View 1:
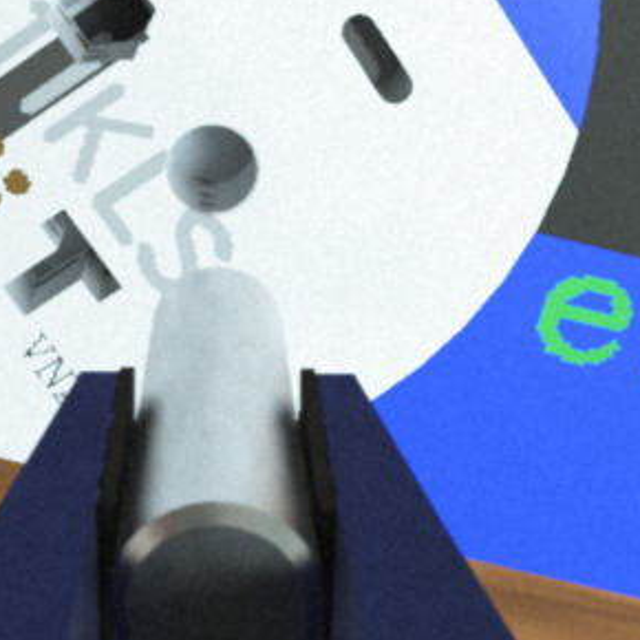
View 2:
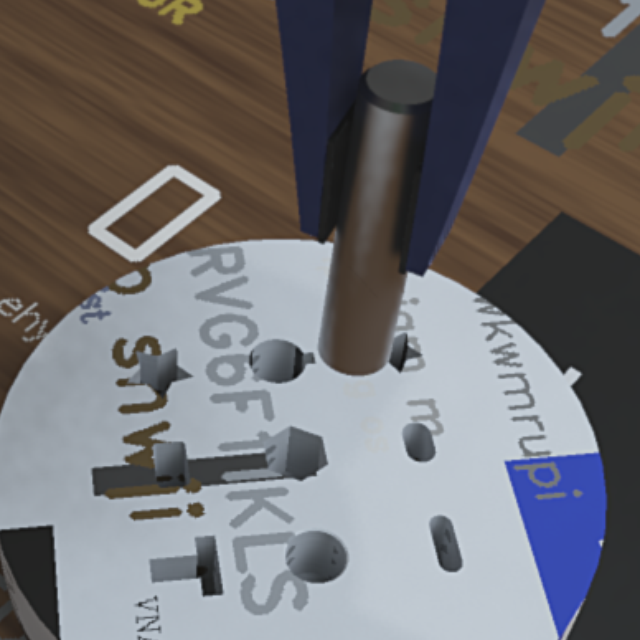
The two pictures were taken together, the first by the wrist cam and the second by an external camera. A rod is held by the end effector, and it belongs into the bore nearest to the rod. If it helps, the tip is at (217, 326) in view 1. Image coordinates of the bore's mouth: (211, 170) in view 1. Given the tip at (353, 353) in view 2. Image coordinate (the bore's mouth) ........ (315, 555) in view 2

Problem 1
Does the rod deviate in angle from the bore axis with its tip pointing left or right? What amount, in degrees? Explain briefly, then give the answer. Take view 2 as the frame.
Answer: Tip at (353, 353)
30 mm back along its center line: (381, 201)
If it were straight, that would be at (375, 210)
The difference has a component of 4.8 px right
At about 7.46 px/mm, that's 4.8 / 7.46 = 0.6 mm
Its tail end leans asin(0.6 / 30) = 1° that way, so its tip points left
=> left, 1 degree
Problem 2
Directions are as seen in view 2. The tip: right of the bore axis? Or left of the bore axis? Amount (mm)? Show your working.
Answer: Tip at (353, 353), bore at (315, 555)
Gap along the axis ≈ 57.6 mm
Pushed straight in, it lands at (322, 554)
Its miss has a component of 6.1 px right
Scale that way ≈ 5.47 px/mm
Offset = 6.1 / 5.47 = 1.1 mm
=> right, 1.1 mm
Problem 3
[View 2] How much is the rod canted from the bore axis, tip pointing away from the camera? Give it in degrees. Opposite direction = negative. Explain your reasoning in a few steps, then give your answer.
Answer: Tip at (353, 353)
30 mm back along its center line: (381, 201)
If it were straight, that would be at (375, 210)
The difference has a component of 9.6 px away from the camera
At about 5.18 px/mm, that's 9.6 / 5.18 = 1.9 mm
Its tail end leans asin(1.9 / 30) = 4° that way, so its tip points toward the camera
=> -4
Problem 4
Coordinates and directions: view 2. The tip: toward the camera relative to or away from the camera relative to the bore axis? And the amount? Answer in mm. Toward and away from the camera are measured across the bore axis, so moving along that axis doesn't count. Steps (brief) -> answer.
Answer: View 2: tip at (353, 353), bore at (315, 555)
View 1: tip at (217, 326), bore at (211, 170)
Let g be the gap along the axis, d the offset away from view 2's camera, and s the offset to the right in view 2
s ≈ 1.1 mm
In view 2 it looks 31.0 mm out along the axis: 0.53 g + 0.85 d = 31.0
In view 1 it looks 13.2 mm out along the axis: 0.24 g - 0.92 d - 0.32 s = 13.2
Solving: g = 57.9 mm, d = 0.4 mm
=> away, 0.4 mm
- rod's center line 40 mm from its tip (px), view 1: (216, 529)
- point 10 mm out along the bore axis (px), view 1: (210, 190)
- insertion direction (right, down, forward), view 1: [0.02, -0.30, 0.96]
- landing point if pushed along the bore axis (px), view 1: (218, 163)
